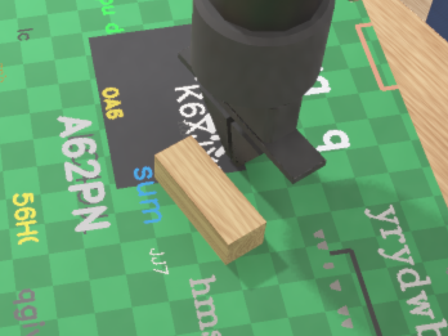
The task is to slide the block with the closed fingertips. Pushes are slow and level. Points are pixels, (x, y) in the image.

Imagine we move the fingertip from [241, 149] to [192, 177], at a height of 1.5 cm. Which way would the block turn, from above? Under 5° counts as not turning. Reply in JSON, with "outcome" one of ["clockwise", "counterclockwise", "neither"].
{"outcome": "counterclockwise"}
